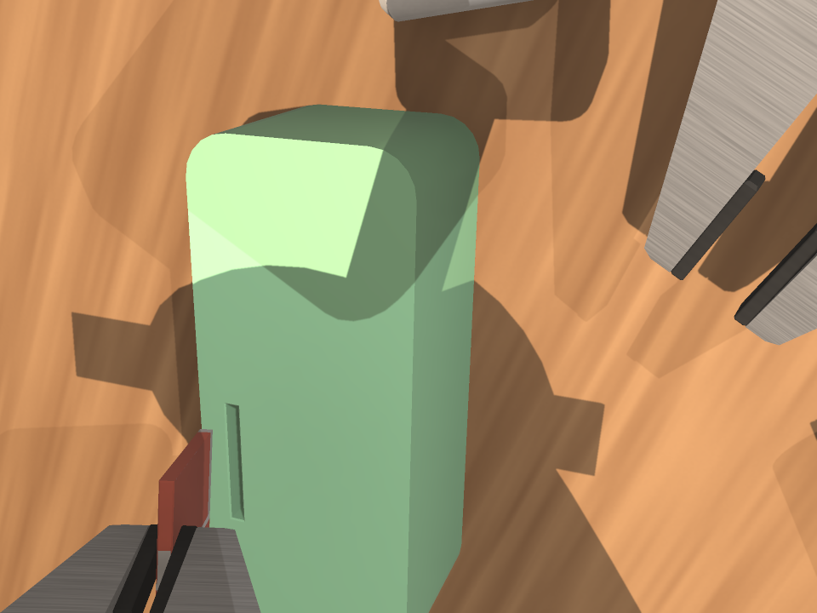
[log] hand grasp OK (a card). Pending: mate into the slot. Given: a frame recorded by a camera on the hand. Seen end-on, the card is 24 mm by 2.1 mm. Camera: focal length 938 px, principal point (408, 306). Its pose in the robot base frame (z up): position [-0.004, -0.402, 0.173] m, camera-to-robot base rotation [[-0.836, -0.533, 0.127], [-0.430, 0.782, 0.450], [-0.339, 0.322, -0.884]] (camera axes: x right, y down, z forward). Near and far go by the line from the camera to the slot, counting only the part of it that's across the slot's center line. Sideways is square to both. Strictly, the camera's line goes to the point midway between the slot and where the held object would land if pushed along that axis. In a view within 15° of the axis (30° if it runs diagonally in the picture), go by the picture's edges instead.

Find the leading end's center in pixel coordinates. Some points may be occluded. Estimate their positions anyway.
(204, 498)

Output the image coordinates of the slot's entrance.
(234, 463)

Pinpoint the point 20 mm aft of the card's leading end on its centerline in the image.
(181, 538)

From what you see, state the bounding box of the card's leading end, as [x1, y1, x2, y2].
[195, 428, 212, 567]

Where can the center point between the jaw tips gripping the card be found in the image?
(174, 537)

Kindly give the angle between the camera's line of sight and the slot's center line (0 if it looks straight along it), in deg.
42

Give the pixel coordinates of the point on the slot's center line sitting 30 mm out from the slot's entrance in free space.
(140, 551)

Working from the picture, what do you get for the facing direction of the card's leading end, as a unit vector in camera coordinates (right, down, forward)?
[-0.04, -0.09, 0.99]

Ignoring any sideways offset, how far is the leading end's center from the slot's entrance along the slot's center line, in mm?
17.7 mm

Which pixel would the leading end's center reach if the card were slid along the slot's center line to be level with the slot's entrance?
(254, 450)

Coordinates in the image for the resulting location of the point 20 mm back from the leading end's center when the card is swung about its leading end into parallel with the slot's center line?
(133, 565)

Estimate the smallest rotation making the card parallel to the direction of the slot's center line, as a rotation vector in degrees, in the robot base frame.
[-24, 13, 0]

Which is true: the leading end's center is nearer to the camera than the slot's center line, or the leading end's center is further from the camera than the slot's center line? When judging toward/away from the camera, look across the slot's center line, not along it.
nearer

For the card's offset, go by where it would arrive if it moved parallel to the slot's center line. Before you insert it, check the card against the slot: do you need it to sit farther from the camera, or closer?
Farther

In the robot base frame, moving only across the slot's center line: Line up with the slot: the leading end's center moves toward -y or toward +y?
+y

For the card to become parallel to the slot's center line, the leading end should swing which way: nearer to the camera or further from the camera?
nearer

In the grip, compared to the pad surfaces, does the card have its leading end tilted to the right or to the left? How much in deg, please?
0°
